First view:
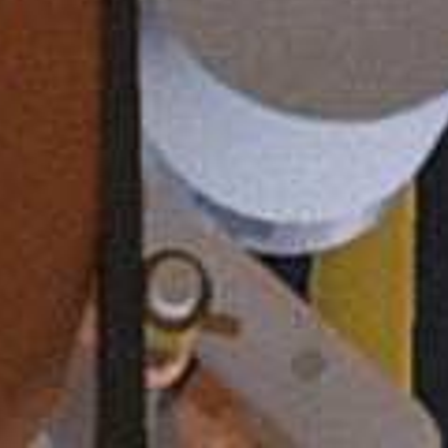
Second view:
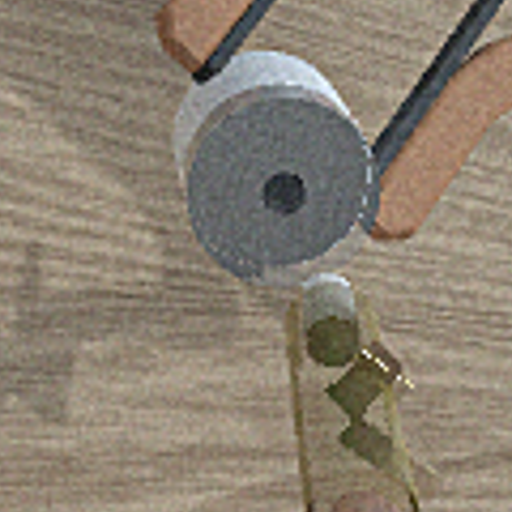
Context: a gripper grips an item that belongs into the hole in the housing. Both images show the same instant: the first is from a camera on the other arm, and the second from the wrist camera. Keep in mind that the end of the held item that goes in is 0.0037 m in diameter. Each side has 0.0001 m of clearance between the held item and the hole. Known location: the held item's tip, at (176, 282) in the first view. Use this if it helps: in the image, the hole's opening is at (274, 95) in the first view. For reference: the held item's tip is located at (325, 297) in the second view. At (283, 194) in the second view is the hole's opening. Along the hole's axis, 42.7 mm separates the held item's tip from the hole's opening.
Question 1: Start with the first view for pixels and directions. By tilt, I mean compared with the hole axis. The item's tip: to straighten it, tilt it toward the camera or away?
Away, by 5°.

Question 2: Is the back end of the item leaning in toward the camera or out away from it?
away

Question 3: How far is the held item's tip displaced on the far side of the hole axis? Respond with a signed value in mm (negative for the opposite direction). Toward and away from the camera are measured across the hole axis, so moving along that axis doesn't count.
-2

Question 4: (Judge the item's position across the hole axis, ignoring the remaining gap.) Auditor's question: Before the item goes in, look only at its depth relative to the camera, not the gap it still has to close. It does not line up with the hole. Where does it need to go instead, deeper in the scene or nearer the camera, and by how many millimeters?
Deeper in the scene, 2 mm

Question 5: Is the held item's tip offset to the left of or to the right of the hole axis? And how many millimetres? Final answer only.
Left, 3 mm

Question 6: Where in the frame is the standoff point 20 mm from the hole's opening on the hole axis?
(243, 188)

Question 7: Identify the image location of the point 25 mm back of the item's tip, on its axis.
(161, 318)

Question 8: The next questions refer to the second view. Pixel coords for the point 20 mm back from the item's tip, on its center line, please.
(344, 412)

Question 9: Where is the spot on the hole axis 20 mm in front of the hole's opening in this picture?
(308, 253)

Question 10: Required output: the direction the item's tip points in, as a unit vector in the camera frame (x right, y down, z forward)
[0.02, -0.38, 0.92]

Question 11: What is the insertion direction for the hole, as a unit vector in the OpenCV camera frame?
[-0.04, -0.32, 0.95]

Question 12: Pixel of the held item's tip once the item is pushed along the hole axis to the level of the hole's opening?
(268, 160)

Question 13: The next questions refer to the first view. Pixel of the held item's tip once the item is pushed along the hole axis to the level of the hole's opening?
(219, 114)

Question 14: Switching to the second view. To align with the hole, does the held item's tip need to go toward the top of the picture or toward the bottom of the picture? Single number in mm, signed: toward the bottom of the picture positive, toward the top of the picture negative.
3

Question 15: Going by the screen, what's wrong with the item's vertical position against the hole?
It's high
